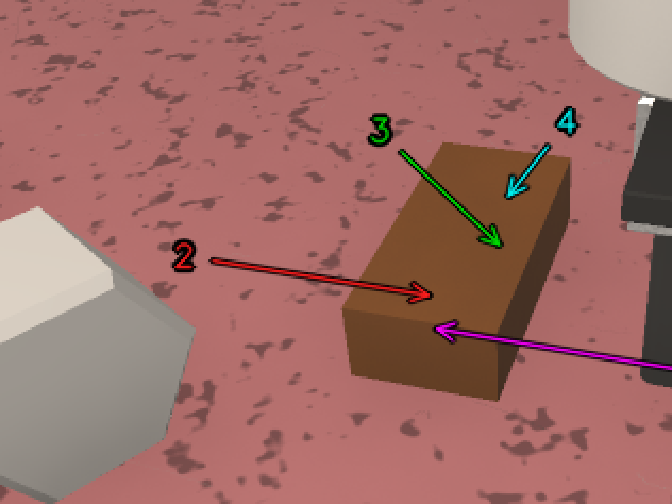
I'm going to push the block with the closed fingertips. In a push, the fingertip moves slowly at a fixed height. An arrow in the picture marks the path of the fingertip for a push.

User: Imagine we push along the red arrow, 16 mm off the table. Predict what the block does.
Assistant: It slides, and turns counterclockwise by about 25° (seen from above).

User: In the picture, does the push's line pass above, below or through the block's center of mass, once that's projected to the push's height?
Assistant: Below it

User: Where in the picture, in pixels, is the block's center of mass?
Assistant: (468, 259)

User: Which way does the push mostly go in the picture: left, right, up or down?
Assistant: right

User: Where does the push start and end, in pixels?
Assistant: From (212, 260) to (428, 295)
